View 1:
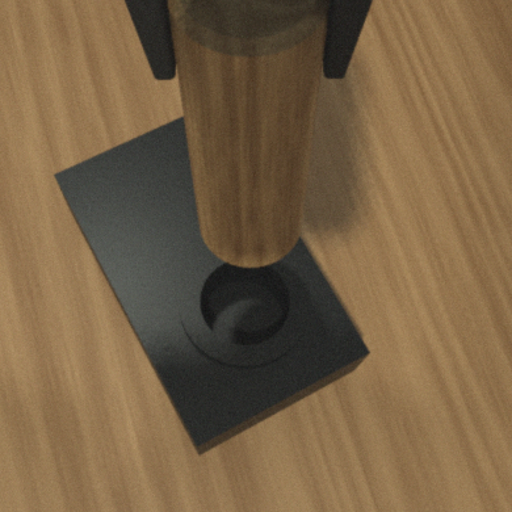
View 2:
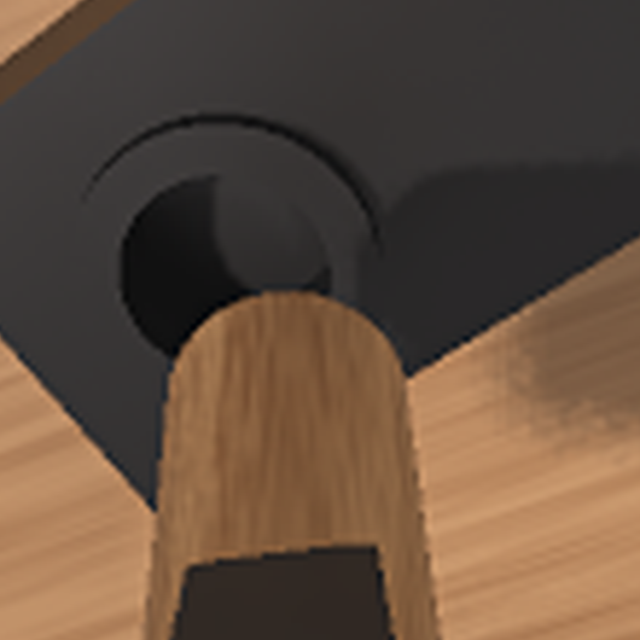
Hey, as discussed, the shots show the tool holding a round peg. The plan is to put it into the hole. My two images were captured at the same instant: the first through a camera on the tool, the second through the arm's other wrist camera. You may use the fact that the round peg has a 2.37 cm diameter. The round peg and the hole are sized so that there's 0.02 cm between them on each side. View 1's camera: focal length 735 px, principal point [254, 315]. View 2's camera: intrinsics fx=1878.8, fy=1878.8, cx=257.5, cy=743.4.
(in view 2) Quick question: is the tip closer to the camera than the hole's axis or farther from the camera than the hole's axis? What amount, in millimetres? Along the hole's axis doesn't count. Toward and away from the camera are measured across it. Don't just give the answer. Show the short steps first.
View 2: tip at [287, 399], hole at [224, 278]
View 1: tip at [250, 224], hole at [245, 301]
Let g be the gap along the axis, d the offset away from view 2's camera, and s the offset to the right in view 2
s ≈ 9.1 mm
In view 2 it looks 9.8 mm out along the axis: 0.43 g + 0.9 d - 0.04 s = 9.8
In view 1 it looks -1.2 mm across the axis (right is positive): 0.98 d + 0.19 s = -1.2
Solving: g = 29.9 mm, d = -3.0 mm
So: 3.0 mm closer
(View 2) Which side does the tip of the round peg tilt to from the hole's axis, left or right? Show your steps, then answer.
Tip at [287, 399]
20 mm back along its center line: [288, 492]
If it were straight, that would be at [270, 504]
The difference has a component of 15.3 px right
At about 10.93 px/mm, that's 15.3 / 10.93 = 1.4 mm
Its back end leans asin(1.4 / 20) = 4° that way, so its tip points left
So: Left
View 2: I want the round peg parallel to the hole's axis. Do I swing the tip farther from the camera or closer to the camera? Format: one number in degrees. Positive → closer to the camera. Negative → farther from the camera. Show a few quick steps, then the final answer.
If it were straight, the round peg would be seen about 29° from end-on
It's seen about 25° from end-on
Its back end leans 29 - 25 = 4° closer to the camera, so its tip points farther from the camera
So: +4
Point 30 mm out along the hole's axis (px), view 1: [250, 262]
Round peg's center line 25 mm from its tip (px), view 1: [250, 164]
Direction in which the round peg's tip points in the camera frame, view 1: [0.00, 0.37, 0.93]
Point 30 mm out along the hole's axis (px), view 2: [193, 408]
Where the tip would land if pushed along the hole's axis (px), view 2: [307, 271]
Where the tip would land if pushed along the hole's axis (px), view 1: [245, 267]
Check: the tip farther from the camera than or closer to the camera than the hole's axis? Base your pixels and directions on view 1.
Farther
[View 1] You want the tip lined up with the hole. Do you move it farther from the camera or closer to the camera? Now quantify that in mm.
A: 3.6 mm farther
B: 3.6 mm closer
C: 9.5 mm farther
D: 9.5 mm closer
D
